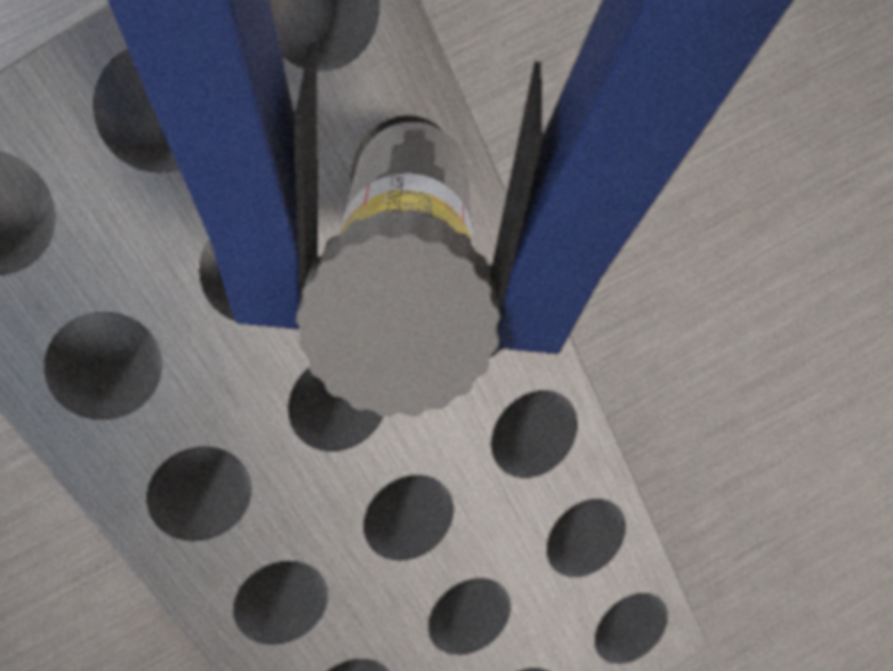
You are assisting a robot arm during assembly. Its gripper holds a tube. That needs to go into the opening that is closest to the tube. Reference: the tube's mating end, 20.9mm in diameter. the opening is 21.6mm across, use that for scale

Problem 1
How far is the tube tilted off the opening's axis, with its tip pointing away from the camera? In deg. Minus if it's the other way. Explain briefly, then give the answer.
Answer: Tip at (412, 177)
50 mm back along its center line: (401, 284)
If it were straight, that would be at (540, 236)
The difference has a component of 90.7 px toward the camera
At about 6.23 px/mm, that's 90.7 / 6.23 = 14.6 mm
Its back end leans asin(14.6 / 50) = 17° that way, so its tip points away from the camera
Final answer: 17

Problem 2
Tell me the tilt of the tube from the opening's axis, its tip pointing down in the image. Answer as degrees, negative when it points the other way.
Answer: -16

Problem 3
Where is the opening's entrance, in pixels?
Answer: (404, 173)

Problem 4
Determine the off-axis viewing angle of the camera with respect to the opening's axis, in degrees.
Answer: 23 degrees

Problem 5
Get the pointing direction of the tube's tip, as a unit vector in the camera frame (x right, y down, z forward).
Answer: [0.09, -0.50, 0.86]

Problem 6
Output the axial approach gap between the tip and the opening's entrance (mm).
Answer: 3.9 mm

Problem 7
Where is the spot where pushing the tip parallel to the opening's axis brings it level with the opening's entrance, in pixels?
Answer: (404, 174)
